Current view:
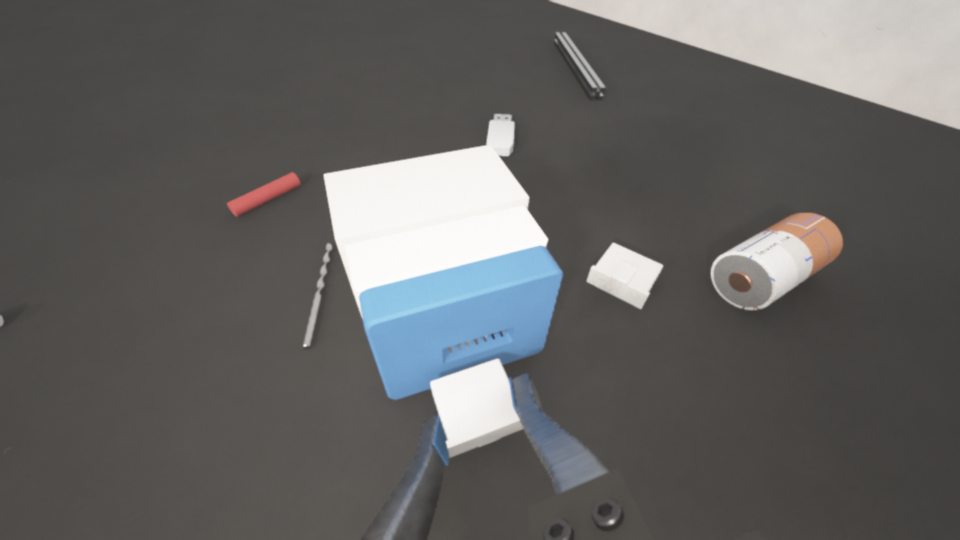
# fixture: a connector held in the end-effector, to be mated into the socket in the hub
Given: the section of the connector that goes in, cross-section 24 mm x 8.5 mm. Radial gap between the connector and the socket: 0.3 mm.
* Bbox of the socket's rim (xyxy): [441, 326, 514, 363]
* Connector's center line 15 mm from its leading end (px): (481, 416)

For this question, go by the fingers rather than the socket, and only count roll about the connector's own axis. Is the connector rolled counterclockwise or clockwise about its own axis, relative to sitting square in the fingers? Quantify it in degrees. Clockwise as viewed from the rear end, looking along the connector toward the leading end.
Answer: 22° clockwise
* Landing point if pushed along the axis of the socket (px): (462, 366)
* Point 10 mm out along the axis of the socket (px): (490, 371)

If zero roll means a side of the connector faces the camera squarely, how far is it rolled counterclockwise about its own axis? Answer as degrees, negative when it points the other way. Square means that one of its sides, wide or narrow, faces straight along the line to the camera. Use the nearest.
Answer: -8

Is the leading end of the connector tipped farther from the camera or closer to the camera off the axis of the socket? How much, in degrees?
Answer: 1° closer

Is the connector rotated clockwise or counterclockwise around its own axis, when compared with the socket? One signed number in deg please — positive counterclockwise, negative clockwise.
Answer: 1
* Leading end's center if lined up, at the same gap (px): (482, 354)
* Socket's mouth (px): (478, 345)
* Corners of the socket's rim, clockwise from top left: (441, 348), (514, 326), (512, 341), (443, 363)

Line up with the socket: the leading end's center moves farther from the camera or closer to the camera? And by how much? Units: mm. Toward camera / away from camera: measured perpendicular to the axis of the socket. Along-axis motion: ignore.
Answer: 9 mm closer

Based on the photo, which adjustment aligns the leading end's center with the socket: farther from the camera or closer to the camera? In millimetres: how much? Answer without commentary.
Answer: 9 mm closer
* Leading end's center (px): (465, 375)
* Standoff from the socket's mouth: 4 mm
